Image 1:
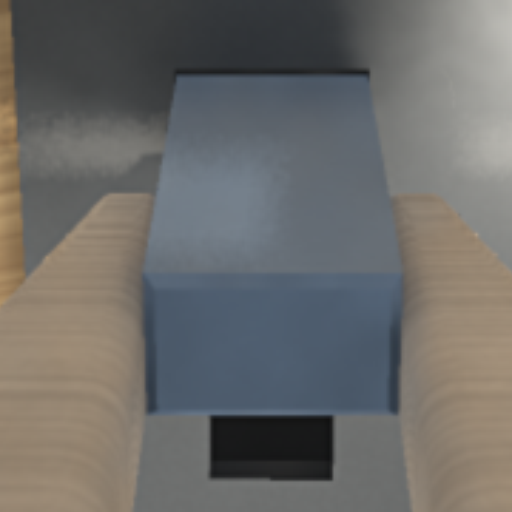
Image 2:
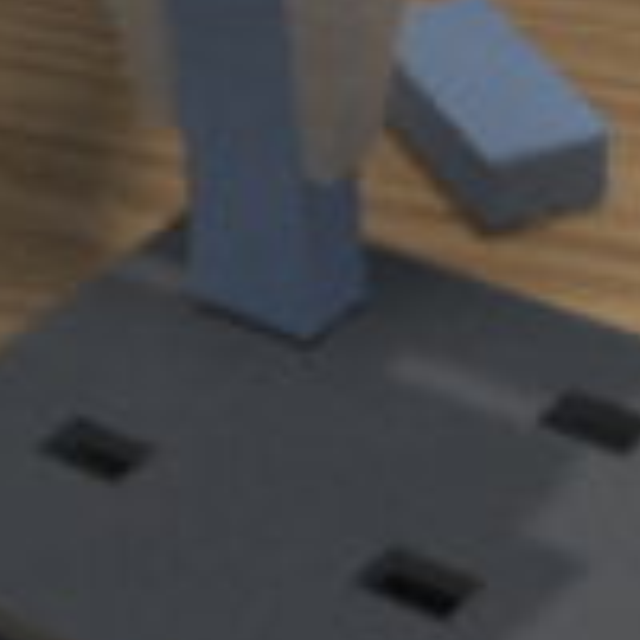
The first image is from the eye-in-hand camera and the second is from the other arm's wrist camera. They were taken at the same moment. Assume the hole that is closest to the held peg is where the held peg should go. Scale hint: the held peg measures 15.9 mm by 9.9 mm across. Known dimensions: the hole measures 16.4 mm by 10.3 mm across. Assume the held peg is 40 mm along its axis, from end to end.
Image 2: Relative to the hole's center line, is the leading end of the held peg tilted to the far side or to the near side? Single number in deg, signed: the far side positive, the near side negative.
-1
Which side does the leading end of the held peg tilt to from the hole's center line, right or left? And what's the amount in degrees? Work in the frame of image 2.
1° left
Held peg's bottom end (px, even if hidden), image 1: (272, 128)
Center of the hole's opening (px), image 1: (272, 127)
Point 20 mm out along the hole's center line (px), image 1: (271, 225)
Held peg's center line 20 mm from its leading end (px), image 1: (272, 221)
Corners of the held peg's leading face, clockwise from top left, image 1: (186, 81), (358, 81), (356, 174), (188, 173)
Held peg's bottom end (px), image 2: (279, 303)
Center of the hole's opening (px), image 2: (279, 305)
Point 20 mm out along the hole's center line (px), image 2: (266, 143)
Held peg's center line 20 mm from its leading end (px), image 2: (268, 139)
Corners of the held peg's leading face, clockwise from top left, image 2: (204, 302), (252, 267), (355, 305), (308, 341)
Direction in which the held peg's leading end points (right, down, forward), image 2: [0.08, 0.72, 0.69]
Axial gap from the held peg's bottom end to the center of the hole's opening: 0.2 mm
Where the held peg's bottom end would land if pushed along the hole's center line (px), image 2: (279, 305)
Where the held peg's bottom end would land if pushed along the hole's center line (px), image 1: (272, 126)
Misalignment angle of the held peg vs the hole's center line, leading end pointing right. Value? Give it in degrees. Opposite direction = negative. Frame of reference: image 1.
0
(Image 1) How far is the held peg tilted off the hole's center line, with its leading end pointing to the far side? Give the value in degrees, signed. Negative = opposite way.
1
